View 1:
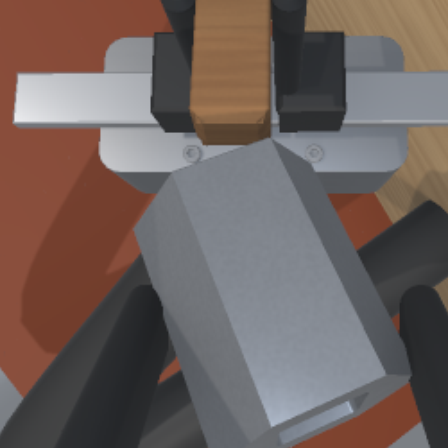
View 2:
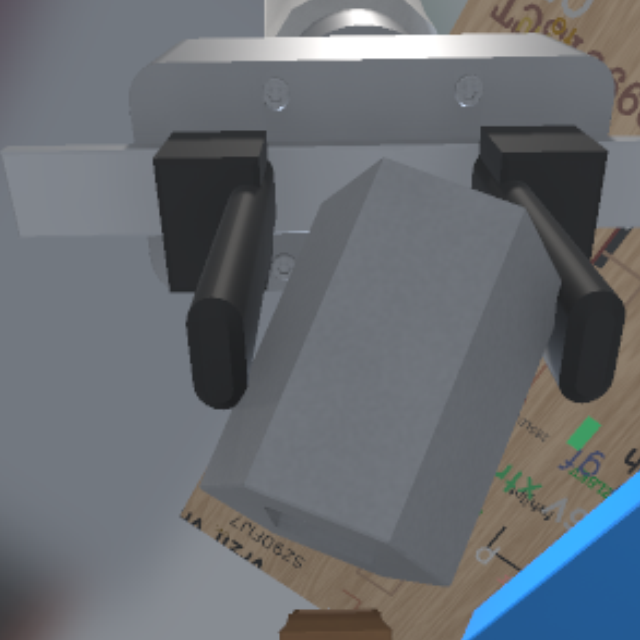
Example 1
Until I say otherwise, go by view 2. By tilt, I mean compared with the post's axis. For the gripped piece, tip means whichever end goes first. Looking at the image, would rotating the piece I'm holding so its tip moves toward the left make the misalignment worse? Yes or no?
Yes
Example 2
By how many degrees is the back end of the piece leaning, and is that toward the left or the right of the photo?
23°, toward the right.
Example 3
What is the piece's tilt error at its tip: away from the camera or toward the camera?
The tip is off by 6° toward the camera.
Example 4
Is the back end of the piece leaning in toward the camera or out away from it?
away
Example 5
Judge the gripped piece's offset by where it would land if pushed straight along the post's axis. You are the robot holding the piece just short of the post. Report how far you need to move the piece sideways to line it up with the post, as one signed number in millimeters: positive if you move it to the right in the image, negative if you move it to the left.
+1.3 mm
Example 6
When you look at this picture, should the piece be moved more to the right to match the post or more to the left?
right
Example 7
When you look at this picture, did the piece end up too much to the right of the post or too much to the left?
left
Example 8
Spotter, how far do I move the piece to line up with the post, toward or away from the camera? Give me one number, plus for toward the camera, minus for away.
-4.5 mm
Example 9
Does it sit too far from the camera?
No.
